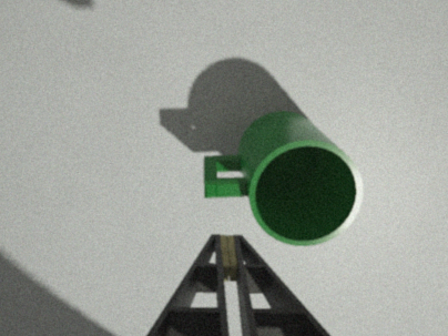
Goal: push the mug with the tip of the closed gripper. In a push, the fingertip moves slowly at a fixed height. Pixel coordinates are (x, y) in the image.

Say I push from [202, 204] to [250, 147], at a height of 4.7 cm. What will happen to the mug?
It slides, and turns clockwise by about 40° (seen from above).
